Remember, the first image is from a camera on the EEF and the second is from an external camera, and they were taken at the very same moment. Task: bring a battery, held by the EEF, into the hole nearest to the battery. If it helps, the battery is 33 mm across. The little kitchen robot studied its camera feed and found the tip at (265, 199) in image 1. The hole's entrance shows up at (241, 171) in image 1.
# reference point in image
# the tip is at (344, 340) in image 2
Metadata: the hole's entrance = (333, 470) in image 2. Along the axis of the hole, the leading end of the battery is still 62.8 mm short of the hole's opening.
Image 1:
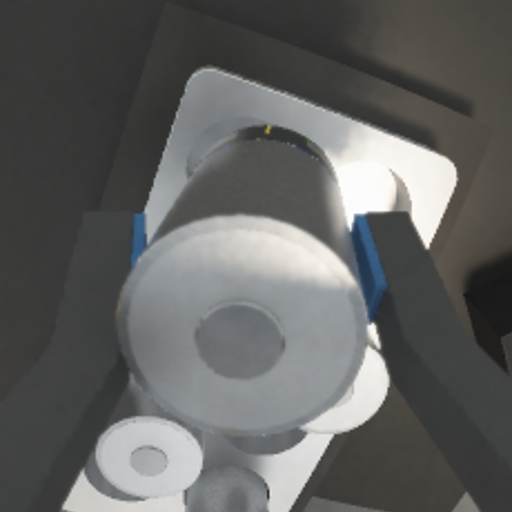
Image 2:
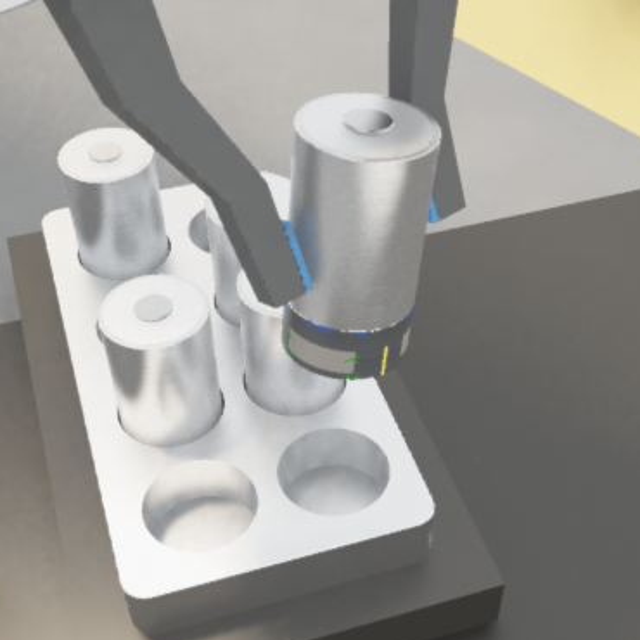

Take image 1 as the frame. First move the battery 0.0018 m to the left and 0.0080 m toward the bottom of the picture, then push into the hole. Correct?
No. Tilt the battery's tail end 7.7 degrees to the right, pivoting on its tip. Then make that move, and push it straight in.
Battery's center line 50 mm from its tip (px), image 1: (247, 300)
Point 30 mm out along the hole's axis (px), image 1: (247, 195)
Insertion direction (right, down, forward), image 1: [0.06, -0.29, 0.96]
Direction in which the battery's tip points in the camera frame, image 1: [0.19, -0.31, 0.93]
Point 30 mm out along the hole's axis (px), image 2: (332, 404)
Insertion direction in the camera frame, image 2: [0.00, 0.67, 0.74]
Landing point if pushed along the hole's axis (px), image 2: (344, 489)
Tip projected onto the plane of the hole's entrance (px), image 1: (248, 146)
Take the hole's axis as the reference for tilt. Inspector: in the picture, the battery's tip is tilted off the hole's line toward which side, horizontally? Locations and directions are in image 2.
Left
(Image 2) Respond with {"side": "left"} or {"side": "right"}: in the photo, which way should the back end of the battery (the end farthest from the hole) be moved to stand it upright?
{"side": "left"}
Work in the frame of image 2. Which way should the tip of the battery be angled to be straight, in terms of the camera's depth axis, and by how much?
Away from the camera, 6.1°
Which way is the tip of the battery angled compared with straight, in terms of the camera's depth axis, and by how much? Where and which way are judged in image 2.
Toward the camera, 6.1°
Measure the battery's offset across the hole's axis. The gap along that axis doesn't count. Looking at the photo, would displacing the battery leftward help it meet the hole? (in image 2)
Yes
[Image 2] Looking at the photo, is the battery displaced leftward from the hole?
No
